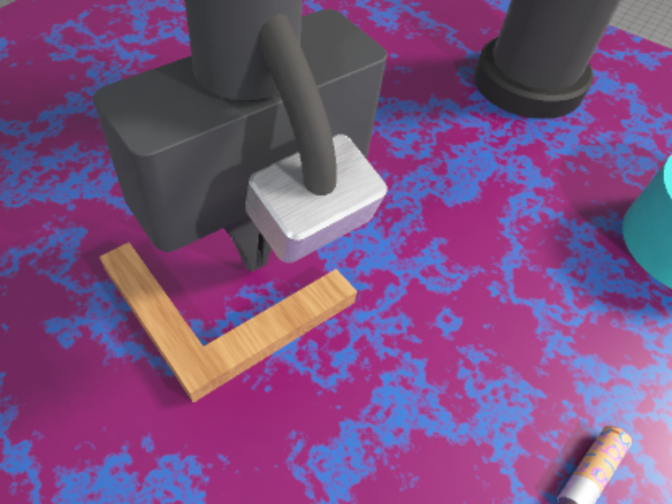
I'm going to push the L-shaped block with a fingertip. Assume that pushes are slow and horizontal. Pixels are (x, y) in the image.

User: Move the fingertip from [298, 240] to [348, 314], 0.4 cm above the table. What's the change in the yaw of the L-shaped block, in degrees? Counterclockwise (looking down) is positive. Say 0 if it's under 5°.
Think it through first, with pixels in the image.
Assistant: In the image, it goes mostly down.
The center of mass is at [216, 320].
The push's line passes right of the center of mass.
Pushing down, right of the center of mass, turns it clockwise.
Answer: -19
